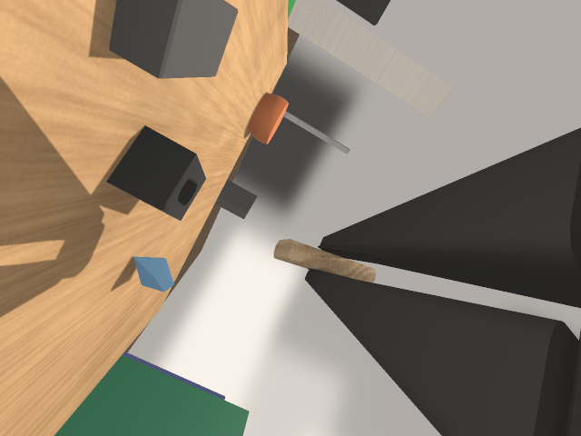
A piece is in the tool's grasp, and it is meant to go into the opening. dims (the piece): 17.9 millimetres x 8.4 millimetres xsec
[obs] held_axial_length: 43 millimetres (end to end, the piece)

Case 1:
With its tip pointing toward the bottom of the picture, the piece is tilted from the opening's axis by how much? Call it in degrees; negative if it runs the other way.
9
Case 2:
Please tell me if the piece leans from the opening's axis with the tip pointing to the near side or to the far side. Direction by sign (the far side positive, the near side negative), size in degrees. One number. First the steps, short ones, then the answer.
If it were straight, the piece would be seen about 98° from end-on
It's seen about 111° from end-on
Its back end leans 111 - 98 = 13° to the far side, so its tip points to the near side
Final answer: -13
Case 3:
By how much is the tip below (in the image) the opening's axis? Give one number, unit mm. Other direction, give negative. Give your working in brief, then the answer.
Tip at (282, 249), opening at (188, 191)
Gap along the axis ≈ 43.8 mm
Pushed straight in, it lands at (185, 197)
Its miss has a component of 6.3 px toward the bottom of the picture
Scale that way ≈ 2.55 px/mm
Offset = 6.3 / 2.55 = 2.5 mm
Final answer: 2.5
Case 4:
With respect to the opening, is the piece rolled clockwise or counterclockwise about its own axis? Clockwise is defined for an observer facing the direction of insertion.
Clockwise
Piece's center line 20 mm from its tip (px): (322, 262)
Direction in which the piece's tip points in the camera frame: [-0.87, -0.33, -0.35]
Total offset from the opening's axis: 2.9 mm
